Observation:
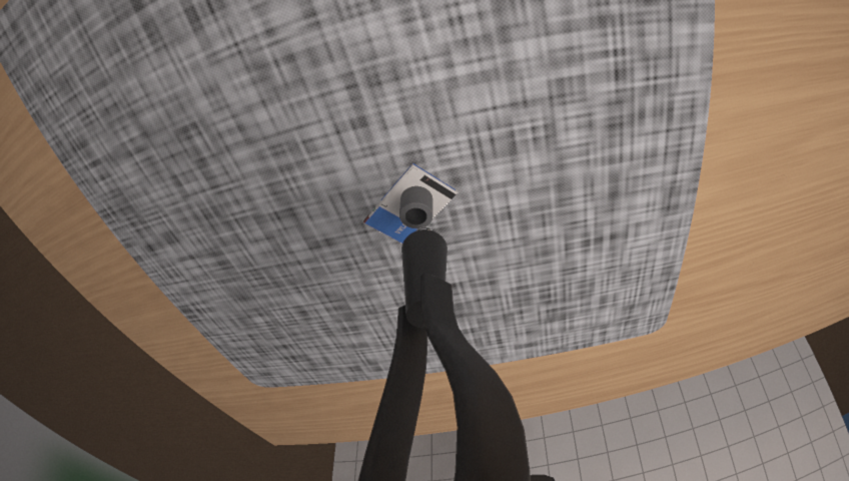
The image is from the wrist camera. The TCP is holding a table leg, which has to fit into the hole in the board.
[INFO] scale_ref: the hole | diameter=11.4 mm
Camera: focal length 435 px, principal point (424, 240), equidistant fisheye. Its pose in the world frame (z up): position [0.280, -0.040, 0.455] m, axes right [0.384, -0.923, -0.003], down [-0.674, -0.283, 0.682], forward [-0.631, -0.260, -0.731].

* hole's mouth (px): (416, 216)
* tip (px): (424, 234)
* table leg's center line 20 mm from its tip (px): (424, 256)
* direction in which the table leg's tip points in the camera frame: [0.00, -0.52, 0.86]
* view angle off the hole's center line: 40°
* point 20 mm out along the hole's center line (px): (415, 243)
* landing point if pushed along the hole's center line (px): (424, 219)
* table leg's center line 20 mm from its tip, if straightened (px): (424, 263)
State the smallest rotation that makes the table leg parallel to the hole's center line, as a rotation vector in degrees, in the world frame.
[4, -11, 0]
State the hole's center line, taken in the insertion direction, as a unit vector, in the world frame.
[0.00, 0.00, -1.00]
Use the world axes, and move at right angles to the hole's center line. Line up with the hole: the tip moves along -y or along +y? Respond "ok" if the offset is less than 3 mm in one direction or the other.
+y
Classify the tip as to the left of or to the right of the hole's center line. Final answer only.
right
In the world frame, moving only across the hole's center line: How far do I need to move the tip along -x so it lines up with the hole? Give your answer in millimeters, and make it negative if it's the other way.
-0.1
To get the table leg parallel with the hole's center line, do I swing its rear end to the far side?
yes
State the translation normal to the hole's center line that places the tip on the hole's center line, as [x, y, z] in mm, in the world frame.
[0.1, 4.6, 0.0]
